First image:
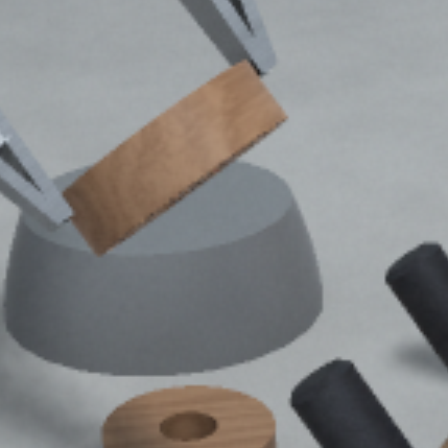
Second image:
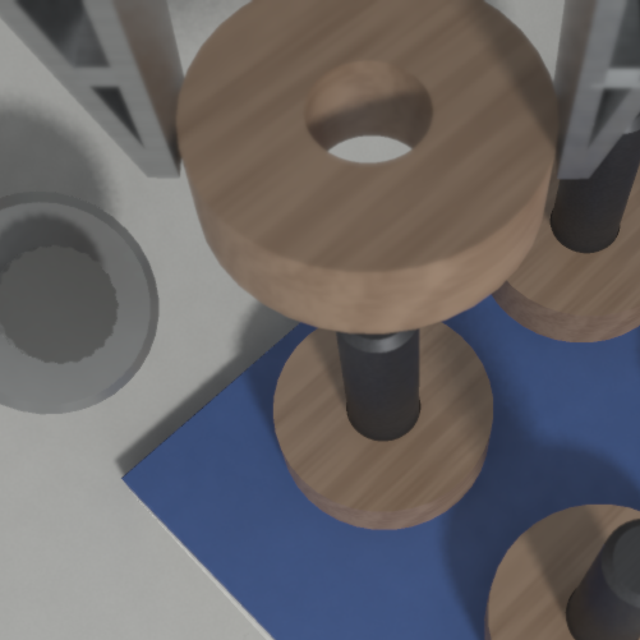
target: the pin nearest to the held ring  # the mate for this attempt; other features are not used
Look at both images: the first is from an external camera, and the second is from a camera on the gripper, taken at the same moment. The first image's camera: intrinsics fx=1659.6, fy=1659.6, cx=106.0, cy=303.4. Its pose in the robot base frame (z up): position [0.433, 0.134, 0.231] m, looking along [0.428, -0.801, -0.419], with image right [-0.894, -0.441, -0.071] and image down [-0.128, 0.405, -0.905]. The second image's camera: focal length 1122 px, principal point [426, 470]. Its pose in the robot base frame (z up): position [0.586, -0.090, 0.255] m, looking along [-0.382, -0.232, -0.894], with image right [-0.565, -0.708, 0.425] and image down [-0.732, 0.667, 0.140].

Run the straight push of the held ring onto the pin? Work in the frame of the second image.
Not yet. Tilt the held ring's back end 5° towards the camera, pivoting on its leading end. Move the held ring 1 mm left and 5 mm away from the camera. Then push it straight on.
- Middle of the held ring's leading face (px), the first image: [192, 188]
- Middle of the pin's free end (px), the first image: [315, 376]
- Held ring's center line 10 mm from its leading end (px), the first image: [162, 147]
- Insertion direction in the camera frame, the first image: [0.59, 0.81, 0.08]
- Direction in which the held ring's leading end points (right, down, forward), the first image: [0.59, 0.81, 0.00]
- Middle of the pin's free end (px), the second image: [376, 308]
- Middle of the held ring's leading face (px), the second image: [371, 182]
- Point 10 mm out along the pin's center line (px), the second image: [374, 281]
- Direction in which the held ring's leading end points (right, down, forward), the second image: [-0.02, 0.40, 0.92]
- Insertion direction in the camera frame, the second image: [-0.01, 0.32, 0.95]
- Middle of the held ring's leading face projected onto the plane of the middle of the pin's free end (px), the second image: [381, 332]
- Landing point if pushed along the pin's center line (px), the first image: [326, 374]
